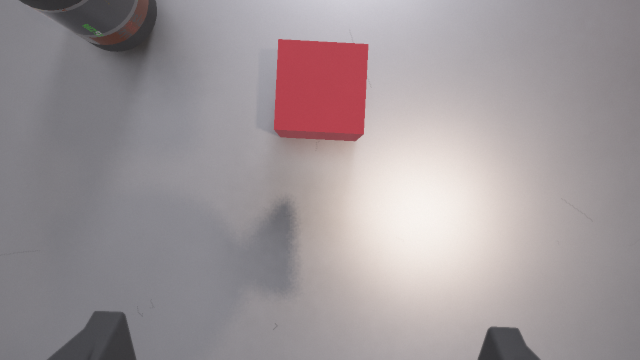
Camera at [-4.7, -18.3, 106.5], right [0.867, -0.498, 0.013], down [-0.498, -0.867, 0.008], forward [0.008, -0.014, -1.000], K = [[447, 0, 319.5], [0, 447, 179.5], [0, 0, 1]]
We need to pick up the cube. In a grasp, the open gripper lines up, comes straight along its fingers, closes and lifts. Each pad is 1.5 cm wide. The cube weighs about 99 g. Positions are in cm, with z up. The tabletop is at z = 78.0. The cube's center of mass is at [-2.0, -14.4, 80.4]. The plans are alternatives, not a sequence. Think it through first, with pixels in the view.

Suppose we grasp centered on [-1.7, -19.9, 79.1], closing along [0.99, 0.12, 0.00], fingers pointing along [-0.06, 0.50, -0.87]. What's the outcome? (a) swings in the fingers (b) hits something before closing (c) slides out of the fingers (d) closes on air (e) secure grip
Open fingertips: [317, 212] and [419, 136]
Their height above the table: 1.1 cm
Way in: clear.
Between the pads: nothing. They close 1.7 cm to the side of it.
Answer: d

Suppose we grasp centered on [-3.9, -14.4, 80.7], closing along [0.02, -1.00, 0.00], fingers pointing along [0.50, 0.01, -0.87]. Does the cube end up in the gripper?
Open fingertips: [256, 51] and [326, 167]
Their height above the table: 2.7 cm
Way in: clear.
The fingers overlap it by 2.5 cm from their tips.
They meet a corner or a slope.
That's too steep for friction to hold.
Answer: No
